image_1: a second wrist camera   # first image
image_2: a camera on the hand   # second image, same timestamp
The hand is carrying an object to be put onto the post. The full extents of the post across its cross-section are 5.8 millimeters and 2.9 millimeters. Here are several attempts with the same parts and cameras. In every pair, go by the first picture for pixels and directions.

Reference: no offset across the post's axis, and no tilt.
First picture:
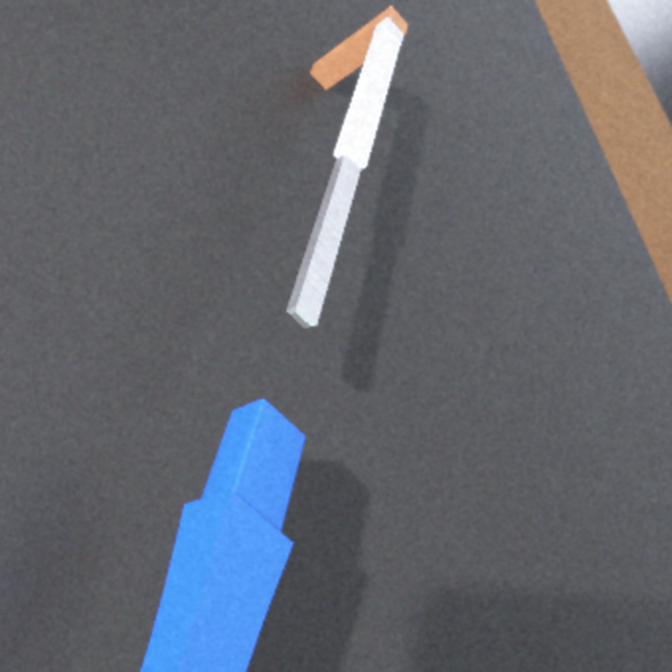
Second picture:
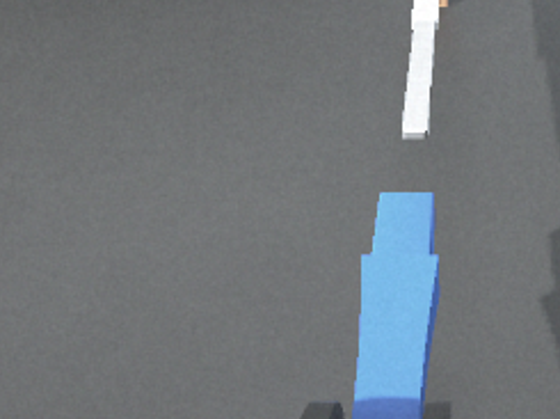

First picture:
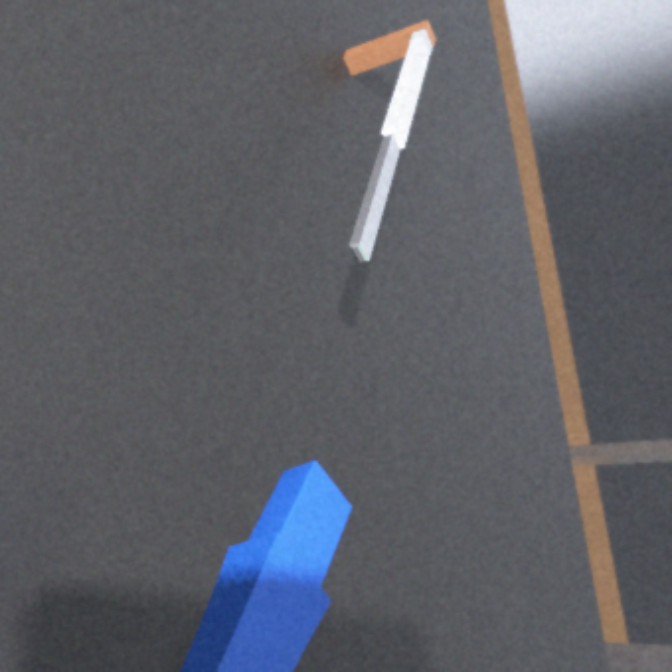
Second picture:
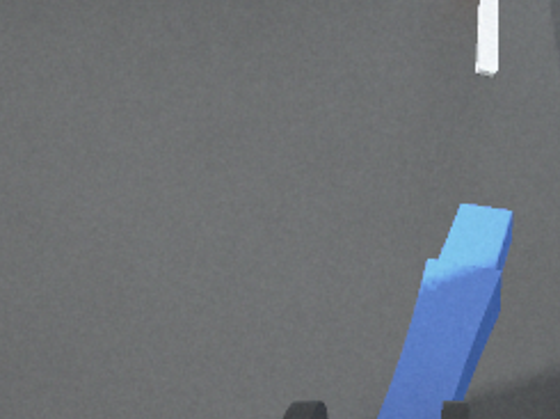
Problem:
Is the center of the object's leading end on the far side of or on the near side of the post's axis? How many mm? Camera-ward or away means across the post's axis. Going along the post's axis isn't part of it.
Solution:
Near side, 3.9 mm

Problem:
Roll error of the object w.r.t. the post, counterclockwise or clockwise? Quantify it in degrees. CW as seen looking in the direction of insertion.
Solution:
Counterclockwise, 15.9°

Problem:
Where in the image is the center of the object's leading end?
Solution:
[317, 488]

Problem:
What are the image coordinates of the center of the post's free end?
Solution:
[358, 254]

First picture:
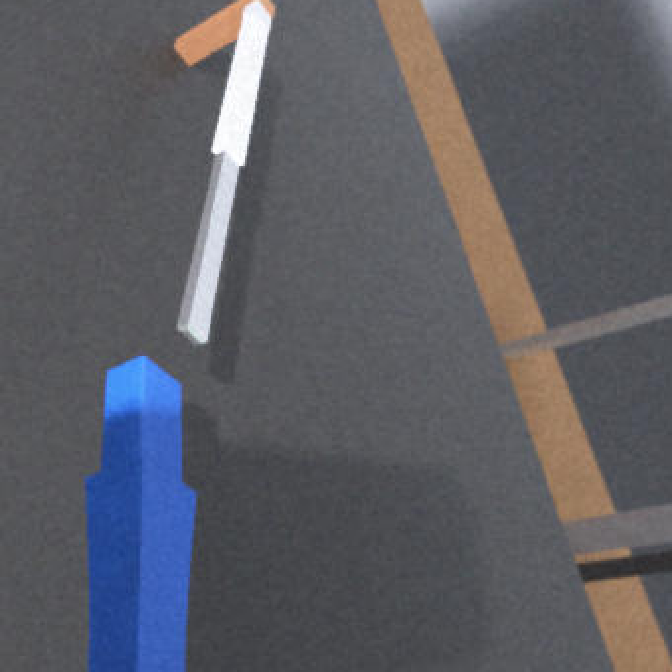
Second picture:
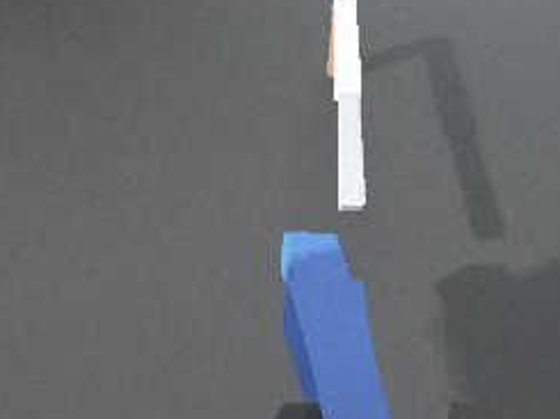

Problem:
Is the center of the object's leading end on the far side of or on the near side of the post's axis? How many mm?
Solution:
Near side, 6.5 mm

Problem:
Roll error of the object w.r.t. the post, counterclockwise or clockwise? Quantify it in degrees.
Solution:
Clockwise, 3.3°

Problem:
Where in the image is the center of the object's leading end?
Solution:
[144, 377]

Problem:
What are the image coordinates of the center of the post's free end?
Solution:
[191, 337]

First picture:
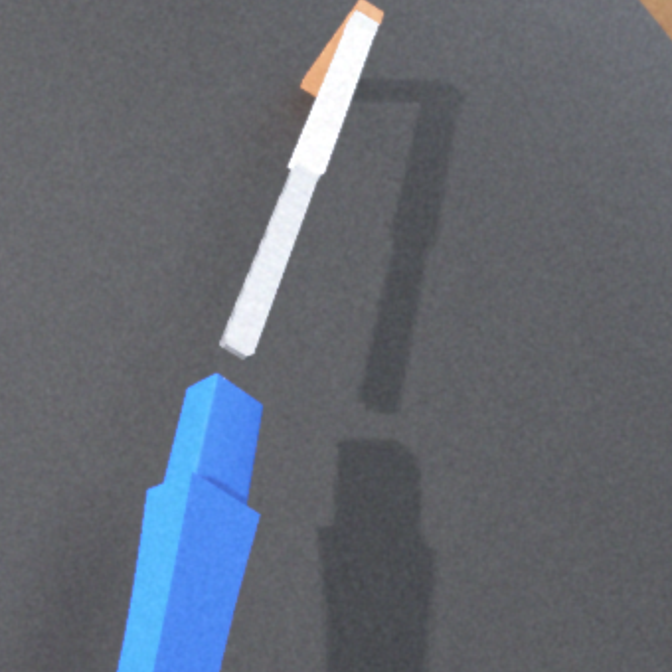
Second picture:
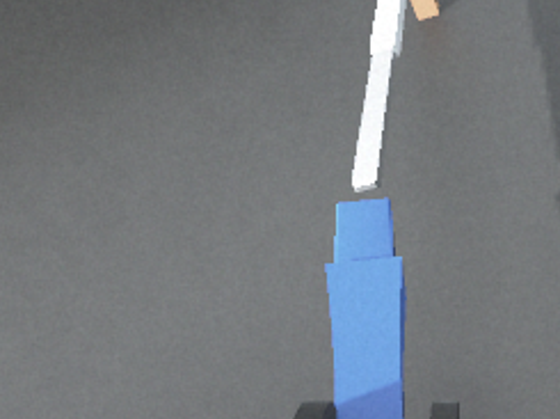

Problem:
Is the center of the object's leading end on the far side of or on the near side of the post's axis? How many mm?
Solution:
Near side, 0.5 mm

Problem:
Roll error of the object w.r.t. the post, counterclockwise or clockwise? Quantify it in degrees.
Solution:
Clockwise, 15.6°

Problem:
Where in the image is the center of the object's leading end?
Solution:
[225, 396]

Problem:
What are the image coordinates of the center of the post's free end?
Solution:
[234, 352]

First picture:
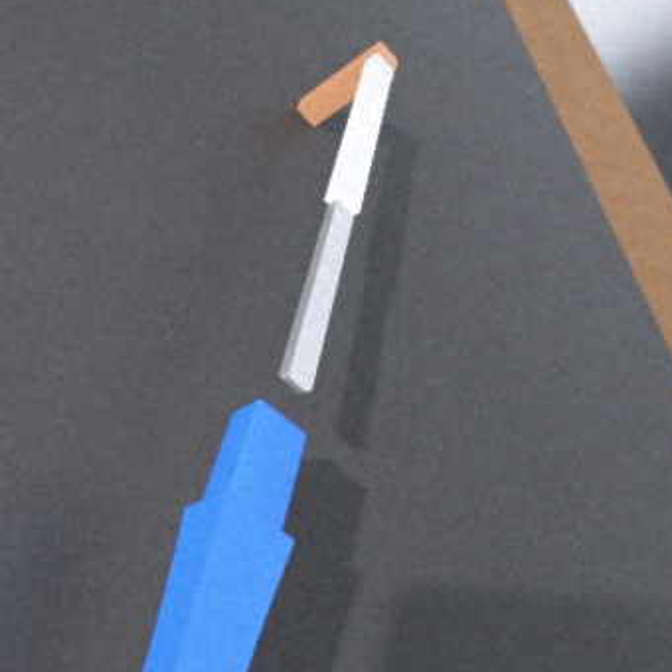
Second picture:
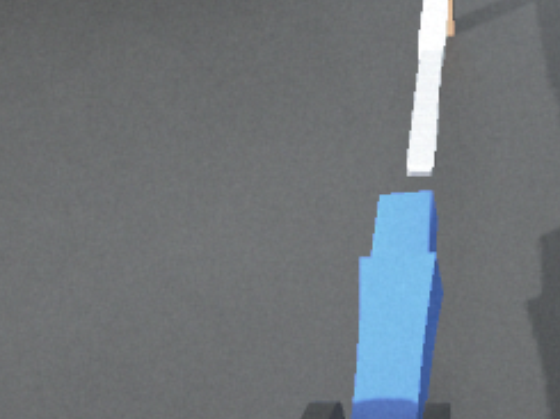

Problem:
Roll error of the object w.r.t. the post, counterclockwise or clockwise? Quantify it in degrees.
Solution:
Counterclockwise, 5.9°

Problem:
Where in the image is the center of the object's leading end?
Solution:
[269, 423]

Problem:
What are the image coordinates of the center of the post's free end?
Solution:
[294, 385]

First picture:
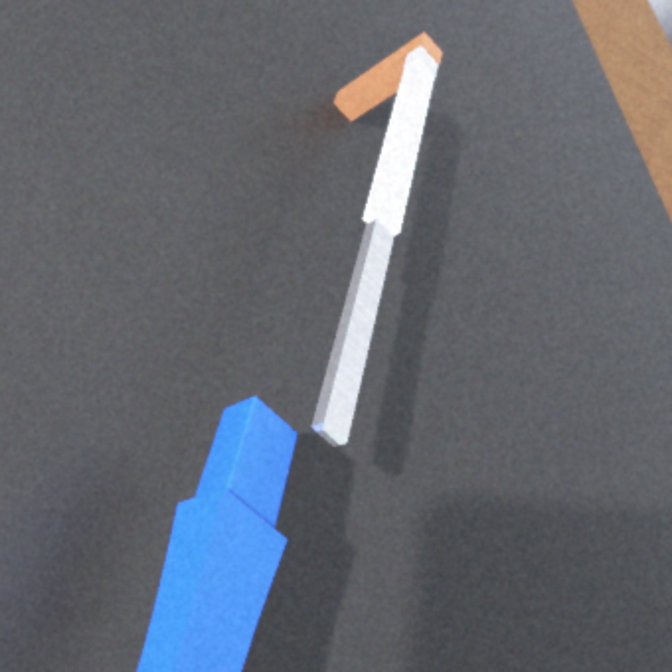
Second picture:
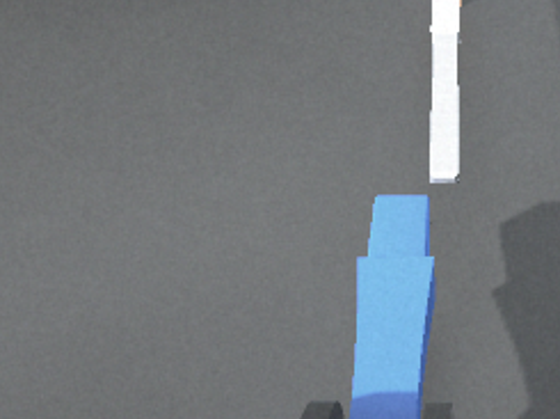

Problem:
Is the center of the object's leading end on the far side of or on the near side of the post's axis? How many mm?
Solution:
Far side, 1.0 mm

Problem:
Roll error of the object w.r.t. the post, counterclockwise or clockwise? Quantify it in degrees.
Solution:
Clockwise, 0.5°

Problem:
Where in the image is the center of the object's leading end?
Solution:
[261, 420]

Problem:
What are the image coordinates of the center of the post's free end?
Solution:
[328, 438]
